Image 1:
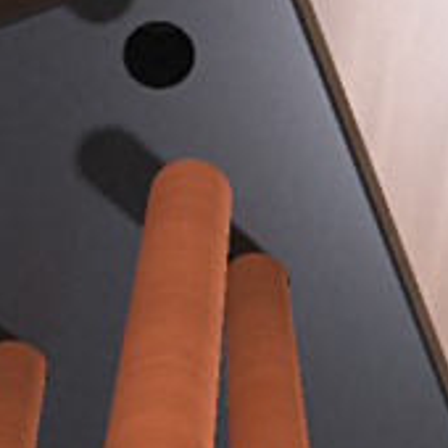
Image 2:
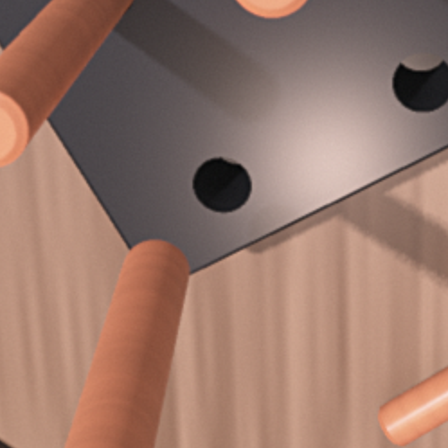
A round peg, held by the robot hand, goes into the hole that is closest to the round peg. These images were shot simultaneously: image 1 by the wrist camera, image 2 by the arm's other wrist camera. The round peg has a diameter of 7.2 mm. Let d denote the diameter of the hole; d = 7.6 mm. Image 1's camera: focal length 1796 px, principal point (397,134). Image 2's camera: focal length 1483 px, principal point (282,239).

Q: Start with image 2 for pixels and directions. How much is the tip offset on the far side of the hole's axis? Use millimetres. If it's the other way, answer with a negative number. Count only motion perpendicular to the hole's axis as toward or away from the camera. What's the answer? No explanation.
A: -0.6

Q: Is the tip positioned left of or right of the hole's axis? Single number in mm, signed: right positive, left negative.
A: -3.9

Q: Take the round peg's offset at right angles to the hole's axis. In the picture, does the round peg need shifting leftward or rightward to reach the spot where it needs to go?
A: It needs shifting rightward.

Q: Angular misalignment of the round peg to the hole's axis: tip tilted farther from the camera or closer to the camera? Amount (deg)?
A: 2° farther

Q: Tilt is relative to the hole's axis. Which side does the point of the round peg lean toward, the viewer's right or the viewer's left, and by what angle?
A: The viewer's left, 3°

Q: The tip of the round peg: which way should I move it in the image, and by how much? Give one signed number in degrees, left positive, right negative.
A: -3°

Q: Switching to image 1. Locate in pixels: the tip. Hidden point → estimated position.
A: (191,192)

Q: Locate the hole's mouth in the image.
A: (159,55)

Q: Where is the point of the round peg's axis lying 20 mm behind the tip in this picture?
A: (178,293)

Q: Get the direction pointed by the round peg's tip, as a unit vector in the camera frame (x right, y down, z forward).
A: [-0.06, -0.37, 0.93]

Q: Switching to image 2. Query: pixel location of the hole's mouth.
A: (222,185)

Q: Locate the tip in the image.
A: (157,268)

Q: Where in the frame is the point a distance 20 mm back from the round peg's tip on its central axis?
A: (135,349)

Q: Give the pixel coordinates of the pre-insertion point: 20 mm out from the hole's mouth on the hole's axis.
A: (202,245)

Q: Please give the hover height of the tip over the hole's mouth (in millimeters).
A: 31.0

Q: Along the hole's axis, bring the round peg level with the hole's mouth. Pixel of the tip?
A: (194,170)

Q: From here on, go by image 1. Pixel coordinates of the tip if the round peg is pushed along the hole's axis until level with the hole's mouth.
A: (189,76)
